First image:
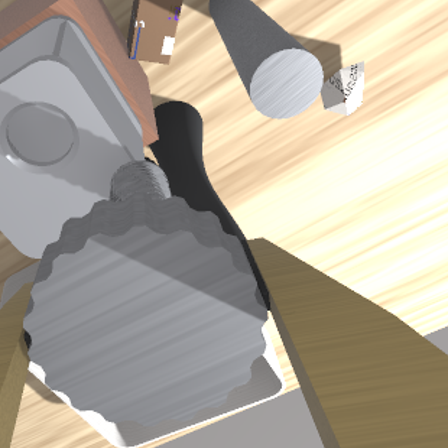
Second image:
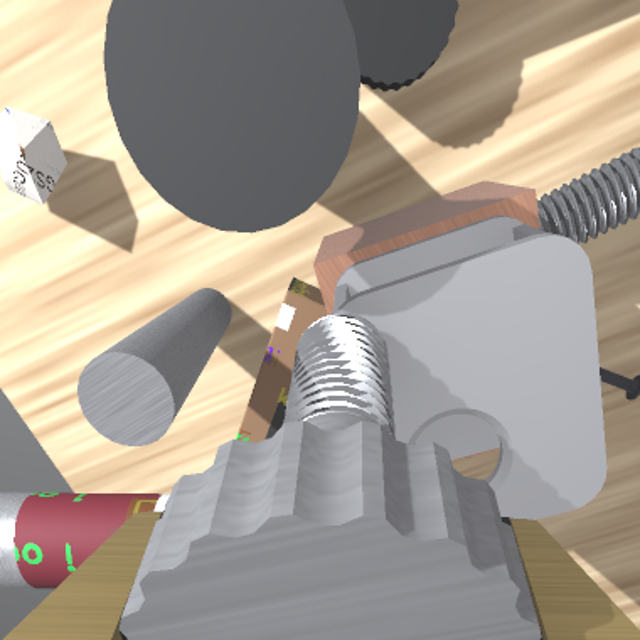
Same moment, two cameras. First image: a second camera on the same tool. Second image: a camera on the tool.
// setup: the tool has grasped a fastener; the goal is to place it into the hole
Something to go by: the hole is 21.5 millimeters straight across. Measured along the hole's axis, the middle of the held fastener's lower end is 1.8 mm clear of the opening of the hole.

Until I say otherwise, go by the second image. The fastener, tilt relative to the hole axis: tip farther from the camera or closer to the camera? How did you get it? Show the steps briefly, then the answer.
If it were straight, the fastener would be seen about 15° from end-on
It's seen about 25° from end-on
Its rear end leans 25 - 15 = 10° farther from the camera, so its tip points closer to the camera
=> Closer
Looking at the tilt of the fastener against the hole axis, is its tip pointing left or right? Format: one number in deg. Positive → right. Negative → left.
3
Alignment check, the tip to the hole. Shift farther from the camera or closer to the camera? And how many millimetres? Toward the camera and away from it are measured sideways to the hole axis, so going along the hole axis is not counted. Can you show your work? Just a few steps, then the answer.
The second image: tip at (341, 357), hole at (457, 461)
The first image: tip at (139, 187), hole at (39, 139)
Let g be the gap along the axis, d the offset away from the second image's camera, and s the offset to the right in the second image
s ≈ -20.5 mm
In the second image it looks -29.0 mm out along the axis: 0.43 g + 0.89 d + 0.14 s = -29.0
In the first image it looks 7.2 mm out along the axis: 0.46 g - 0.64 d + 0.62 s = 7.2
Solving: g = 1.5 mm, d = -30.1 mm
=> 30.1 mm farther
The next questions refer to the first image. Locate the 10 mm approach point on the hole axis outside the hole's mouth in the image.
(35, 154)
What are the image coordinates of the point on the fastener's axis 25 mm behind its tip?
(140, 217)
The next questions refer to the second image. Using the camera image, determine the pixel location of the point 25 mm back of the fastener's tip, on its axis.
(339, 419)
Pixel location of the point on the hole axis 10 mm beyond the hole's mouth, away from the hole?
(464, 479)
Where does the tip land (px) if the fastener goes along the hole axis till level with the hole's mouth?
(341, 355)
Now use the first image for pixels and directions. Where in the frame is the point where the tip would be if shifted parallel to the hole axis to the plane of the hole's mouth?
(139, 184)
